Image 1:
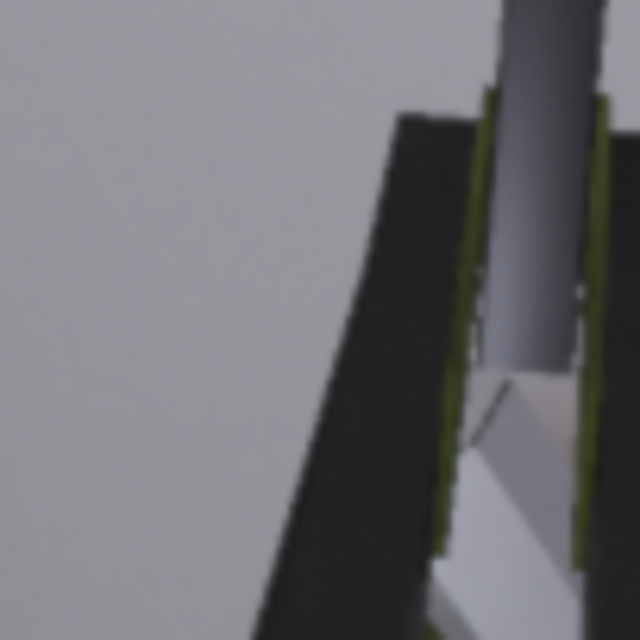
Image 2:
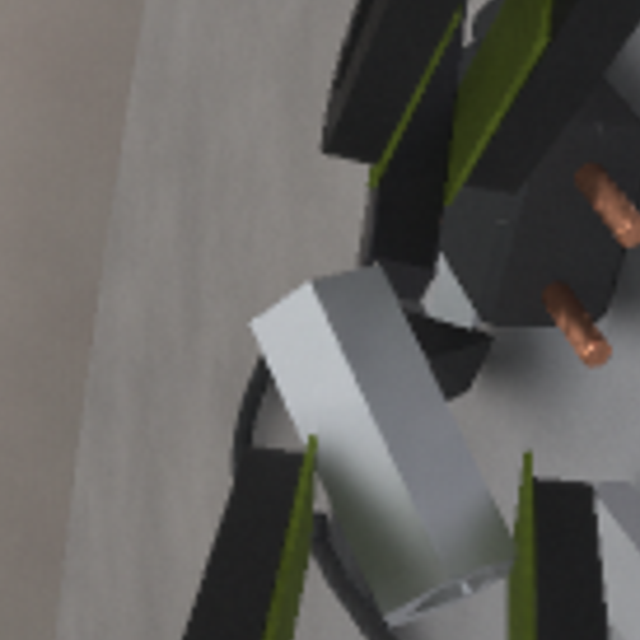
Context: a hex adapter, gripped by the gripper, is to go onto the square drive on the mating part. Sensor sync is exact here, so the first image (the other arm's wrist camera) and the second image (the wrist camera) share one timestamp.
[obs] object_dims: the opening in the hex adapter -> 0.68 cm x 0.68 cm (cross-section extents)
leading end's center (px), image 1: [417, 422]
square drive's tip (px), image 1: [526, 348]
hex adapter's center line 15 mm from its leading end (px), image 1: [525, 582]
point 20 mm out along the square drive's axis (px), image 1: [506, 585]
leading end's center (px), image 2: [319, 303]
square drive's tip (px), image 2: [394, 279]
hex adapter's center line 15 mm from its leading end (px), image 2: [390, 457]
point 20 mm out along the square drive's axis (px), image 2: [368, 485]
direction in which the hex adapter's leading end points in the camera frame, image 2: [-0.43, -0.80, 0.41]
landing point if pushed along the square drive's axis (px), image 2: [327, 251]
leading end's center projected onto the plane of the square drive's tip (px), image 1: [421, 356]
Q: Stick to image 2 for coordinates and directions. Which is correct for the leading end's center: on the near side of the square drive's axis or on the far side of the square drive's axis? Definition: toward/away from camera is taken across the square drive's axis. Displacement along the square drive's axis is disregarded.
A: near side
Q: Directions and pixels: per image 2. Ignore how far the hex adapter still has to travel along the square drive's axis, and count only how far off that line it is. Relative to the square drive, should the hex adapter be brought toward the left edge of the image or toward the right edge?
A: It should be brought toward the right edge.
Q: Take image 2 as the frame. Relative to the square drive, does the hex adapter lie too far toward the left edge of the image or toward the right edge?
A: It lies too far toward the left edge.
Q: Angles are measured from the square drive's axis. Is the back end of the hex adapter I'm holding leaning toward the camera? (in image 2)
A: No.
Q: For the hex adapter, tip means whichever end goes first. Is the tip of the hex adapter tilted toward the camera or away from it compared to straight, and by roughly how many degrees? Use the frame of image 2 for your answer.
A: Toward the camera, 6.2°
